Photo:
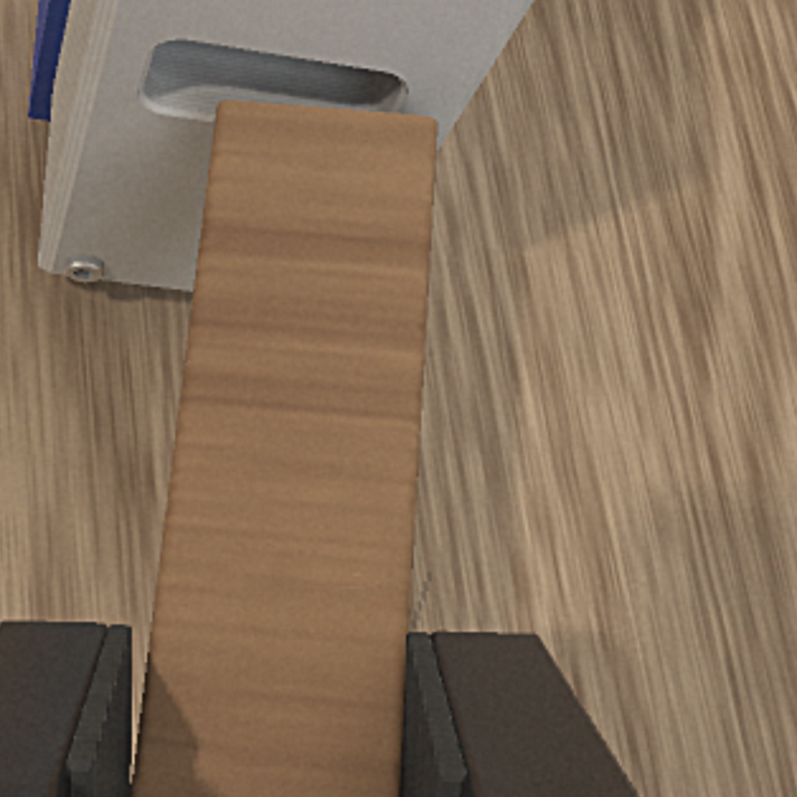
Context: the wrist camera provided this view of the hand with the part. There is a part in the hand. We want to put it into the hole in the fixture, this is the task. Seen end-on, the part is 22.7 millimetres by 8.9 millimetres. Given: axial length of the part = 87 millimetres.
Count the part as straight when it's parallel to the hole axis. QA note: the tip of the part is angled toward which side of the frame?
Right
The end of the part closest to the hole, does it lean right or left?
It leans right.
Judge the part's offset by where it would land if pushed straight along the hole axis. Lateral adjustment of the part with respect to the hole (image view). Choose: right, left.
Left
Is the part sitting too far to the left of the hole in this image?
No
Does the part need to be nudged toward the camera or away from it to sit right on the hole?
Toward it
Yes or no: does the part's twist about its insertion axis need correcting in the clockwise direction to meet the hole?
Yes
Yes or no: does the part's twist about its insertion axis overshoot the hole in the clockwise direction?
No
